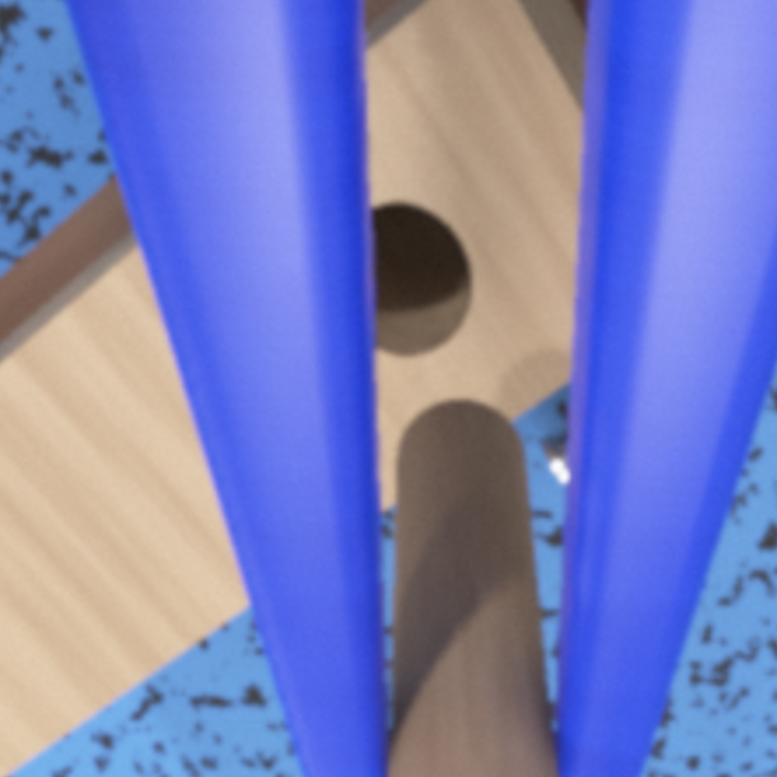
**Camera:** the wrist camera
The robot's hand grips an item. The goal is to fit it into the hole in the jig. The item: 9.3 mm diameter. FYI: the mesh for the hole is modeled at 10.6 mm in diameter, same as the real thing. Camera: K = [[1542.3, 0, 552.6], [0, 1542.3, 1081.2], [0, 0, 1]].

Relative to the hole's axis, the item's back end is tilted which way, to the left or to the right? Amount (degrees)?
6.5° right
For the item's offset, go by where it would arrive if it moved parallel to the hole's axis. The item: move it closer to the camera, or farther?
Closer
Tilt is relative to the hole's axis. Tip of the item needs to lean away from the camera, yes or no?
Yes
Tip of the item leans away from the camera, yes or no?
No
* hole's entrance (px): [402, 281]
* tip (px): [461, 463]
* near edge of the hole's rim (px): [421, 206]
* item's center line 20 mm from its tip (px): [466, 613]
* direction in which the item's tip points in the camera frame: [-0.06, -0.74, 0.68]
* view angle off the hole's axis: 14.8°
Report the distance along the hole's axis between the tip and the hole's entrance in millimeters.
Can't tell exactly when looking along the axis: about 12 to 26 mm. A side view would help.
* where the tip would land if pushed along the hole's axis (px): [473, 400]
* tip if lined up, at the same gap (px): [381, 336]
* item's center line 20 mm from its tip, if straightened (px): [439, 578]
